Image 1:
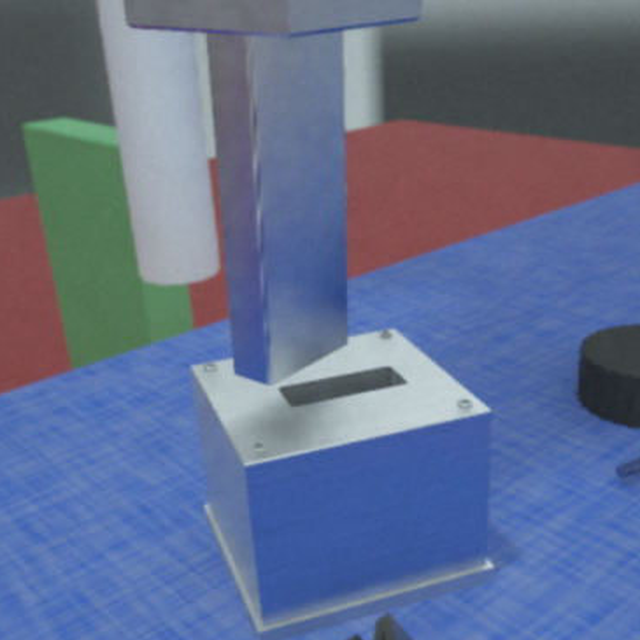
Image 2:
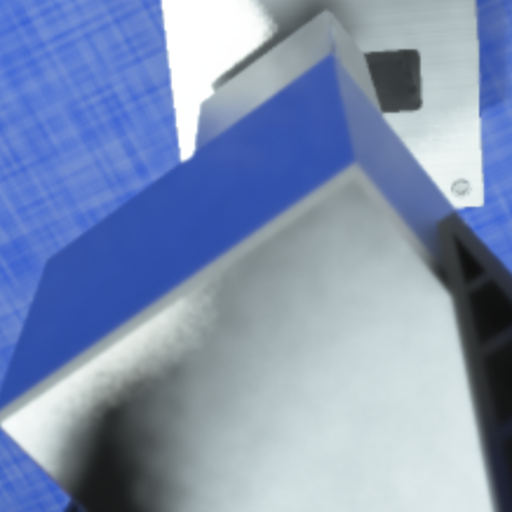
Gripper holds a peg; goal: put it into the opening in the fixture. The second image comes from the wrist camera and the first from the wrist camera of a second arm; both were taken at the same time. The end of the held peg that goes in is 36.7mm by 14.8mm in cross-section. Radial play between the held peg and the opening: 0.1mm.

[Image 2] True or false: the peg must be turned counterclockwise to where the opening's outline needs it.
False
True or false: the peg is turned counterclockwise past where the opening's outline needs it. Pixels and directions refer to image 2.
True
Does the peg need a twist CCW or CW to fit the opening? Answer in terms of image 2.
It needs a 33° twist CW.
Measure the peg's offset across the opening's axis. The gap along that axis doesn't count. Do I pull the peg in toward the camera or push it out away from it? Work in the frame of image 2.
Push it out away from the camera, 5.1 mm.
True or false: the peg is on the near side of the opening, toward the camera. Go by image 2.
True
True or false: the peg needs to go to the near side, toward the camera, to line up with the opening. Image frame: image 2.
False
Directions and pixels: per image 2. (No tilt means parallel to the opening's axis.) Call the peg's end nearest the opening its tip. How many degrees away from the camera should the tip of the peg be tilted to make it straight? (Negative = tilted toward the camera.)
2°
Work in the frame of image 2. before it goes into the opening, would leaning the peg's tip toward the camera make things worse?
yes
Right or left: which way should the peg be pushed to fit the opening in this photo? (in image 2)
It should be pushed to the right.
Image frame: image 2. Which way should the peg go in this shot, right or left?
It should go right.
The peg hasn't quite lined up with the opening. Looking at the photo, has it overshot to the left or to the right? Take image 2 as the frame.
It has overshot to the left.
